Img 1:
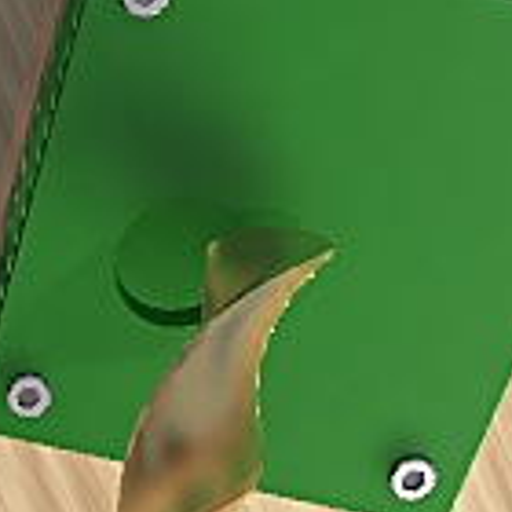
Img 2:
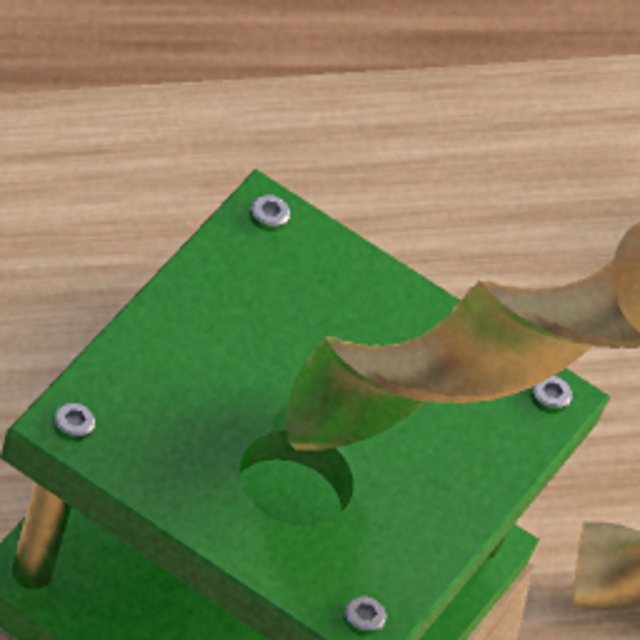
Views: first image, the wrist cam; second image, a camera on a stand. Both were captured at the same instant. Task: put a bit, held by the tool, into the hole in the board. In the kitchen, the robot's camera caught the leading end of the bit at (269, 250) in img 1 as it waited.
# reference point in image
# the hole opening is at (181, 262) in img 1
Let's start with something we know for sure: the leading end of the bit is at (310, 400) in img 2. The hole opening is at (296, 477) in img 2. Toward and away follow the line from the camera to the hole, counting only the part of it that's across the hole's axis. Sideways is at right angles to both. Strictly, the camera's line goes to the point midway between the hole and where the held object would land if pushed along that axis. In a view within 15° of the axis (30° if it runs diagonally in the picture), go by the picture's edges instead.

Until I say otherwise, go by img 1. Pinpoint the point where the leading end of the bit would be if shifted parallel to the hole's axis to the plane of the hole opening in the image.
(266, 239)
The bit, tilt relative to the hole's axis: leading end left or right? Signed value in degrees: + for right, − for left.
21
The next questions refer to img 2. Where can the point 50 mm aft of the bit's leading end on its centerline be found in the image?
(560, 315)
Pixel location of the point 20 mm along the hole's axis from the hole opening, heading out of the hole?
(337, 371)
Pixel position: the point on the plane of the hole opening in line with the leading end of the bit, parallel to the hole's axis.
(303, 420)
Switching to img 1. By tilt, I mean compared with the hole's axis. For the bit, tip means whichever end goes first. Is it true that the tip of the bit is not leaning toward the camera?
No
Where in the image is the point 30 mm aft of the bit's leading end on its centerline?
(189, 475)
